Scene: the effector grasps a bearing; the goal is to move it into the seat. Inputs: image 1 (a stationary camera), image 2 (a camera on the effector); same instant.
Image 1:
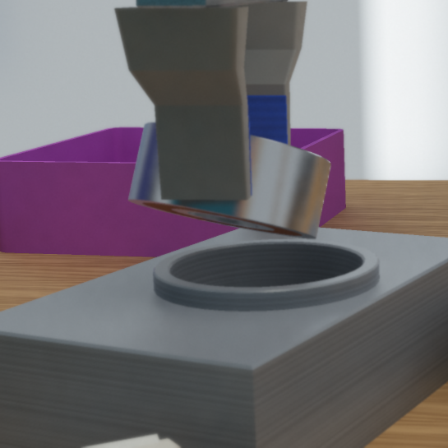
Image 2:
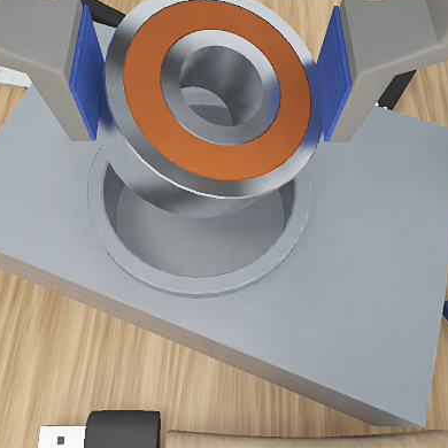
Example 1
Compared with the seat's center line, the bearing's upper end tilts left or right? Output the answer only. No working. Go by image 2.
right
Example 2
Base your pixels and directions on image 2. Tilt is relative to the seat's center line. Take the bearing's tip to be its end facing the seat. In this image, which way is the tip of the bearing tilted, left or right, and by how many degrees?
Left, 16 degrees
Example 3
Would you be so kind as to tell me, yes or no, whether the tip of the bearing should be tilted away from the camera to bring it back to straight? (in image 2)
No
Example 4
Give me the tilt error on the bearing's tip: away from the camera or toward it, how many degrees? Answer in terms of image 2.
Away from the camera, 12°
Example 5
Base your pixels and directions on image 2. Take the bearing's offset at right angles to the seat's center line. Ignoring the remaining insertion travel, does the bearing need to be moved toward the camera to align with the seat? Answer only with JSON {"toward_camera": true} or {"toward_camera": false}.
{"toward_camera": true}
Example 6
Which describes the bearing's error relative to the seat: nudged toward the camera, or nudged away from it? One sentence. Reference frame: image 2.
It's nudged away from the camera.
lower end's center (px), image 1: [223, 219]
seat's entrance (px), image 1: [267, 262]
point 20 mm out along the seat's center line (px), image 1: [263, 182]
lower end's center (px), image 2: [197, 120]
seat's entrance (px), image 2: [199, 181]
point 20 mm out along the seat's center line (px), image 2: [197, 137]
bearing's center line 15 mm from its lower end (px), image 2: [216, 93]
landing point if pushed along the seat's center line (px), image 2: [198, 145]
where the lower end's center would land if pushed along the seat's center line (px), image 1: [225, 263]
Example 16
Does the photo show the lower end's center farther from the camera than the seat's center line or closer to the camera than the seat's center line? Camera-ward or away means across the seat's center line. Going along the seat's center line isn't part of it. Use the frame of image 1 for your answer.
farther
